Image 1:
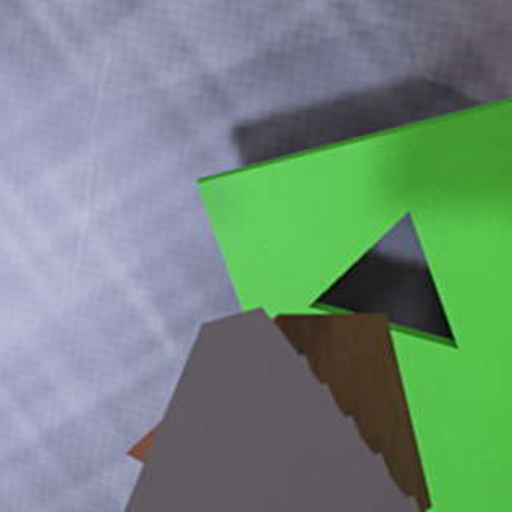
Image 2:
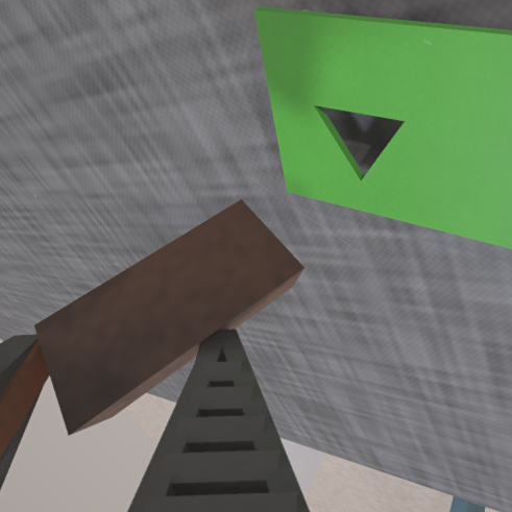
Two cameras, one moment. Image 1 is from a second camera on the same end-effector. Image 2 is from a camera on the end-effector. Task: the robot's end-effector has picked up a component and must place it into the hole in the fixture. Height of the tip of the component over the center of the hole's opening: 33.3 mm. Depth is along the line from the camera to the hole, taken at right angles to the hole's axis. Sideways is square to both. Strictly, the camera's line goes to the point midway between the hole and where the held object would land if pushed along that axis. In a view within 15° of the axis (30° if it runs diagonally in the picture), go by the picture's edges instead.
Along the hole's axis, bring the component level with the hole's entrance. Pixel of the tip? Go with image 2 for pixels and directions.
[354, 151]

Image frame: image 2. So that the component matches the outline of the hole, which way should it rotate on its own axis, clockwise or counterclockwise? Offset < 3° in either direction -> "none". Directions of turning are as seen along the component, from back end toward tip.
none

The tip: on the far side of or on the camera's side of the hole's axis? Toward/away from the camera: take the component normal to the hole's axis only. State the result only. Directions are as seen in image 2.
far side

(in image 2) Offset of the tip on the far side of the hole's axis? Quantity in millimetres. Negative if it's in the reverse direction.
4.2

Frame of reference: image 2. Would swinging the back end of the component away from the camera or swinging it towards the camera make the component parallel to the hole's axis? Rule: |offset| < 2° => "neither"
towards

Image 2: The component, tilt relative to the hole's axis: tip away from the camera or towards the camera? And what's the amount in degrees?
towards, 23°

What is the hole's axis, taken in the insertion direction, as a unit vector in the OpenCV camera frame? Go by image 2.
[0.41, -0.60, 0.69]

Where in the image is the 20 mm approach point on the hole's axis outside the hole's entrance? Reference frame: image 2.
[317, 190]

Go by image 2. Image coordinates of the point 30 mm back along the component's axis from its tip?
[117, 360]

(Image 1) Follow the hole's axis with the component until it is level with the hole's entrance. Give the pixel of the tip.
[359, 286]

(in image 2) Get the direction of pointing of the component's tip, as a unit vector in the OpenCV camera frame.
[0.78, -0.52, 0.36]

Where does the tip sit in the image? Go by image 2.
[278, 251]

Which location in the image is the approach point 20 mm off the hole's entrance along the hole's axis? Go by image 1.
[394, 359]

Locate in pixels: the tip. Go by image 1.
[358, 412]

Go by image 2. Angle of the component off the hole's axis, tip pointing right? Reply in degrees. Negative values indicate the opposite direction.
19

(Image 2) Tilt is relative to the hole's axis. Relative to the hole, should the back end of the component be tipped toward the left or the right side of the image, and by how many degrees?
Toward the right side, 19 degrees

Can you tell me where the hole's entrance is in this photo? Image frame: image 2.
[358, 137]

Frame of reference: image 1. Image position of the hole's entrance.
[390, 289]

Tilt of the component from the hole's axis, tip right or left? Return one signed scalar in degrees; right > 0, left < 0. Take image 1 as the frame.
15

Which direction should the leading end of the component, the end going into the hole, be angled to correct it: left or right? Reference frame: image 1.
left

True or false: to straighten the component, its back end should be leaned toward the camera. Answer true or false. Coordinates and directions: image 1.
false
